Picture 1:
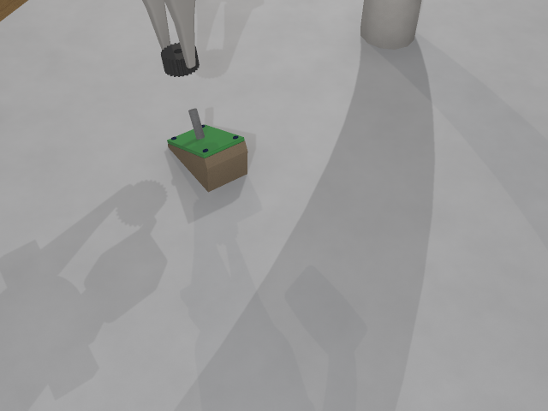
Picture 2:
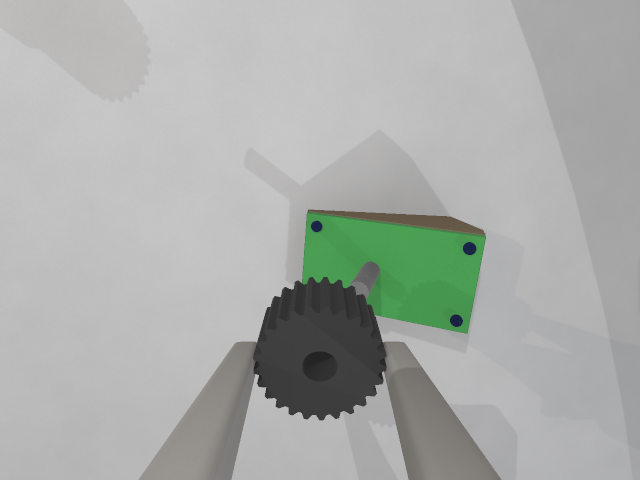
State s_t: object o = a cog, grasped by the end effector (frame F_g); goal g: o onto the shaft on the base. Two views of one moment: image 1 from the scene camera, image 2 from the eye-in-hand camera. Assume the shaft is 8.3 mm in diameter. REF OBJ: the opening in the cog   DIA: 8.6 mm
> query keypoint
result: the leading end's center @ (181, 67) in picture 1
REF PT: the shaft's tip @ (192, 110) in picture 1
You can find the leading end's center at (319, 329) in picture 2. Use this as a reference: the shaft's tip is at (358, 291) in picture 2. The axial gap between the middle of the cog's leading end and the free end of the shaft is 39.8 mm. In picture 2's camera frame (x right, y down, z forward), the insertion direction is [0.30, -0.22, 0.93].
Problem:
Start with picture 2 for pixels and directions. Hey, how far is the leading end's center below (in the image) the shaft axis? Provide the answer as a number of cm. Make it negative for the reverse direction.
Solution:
-0.3
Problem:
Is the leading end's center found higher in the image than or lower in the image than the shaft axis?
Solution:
higher
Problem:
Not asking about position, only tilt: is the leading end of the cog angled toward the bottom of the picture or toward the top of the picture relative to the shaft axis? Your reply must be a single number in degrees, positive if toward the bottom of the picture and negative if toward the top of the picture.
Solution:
-5
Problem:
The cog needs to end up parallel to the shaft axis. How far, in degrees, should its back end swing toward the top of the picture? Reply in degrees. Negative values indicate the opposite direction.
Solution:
5
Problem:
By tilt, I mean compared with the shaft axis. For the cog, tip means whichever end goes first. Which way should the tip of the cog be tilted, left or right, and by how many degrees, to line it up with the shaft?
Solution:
Right, 17 degrees
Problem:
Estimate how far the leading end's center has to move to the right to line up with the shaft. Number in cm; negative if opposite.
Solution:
0.3
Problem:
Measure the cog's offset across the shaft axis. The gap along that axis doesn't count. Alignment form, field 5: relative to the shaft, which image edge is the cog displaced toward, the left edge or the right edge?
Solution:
Left edge
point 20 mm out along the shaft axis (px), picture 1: (186, 89)
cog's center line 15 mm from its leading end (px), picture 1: (178, 53)
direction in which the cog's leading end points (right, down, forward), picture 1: [0.10, 0.74, 0.67]
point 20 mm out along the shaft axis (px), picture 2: (345, 312)
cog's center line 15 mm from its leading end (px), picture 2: (319, 361)
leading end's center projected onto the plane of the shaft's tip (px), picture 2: (351, 283)
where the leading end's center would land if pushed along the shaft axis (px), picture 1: (193, 108)
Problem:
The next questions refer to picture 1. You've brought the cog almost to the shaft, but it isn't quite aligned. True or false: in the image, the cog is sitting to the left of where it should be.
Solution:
False
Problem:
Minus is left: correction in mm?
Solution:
-1 mm
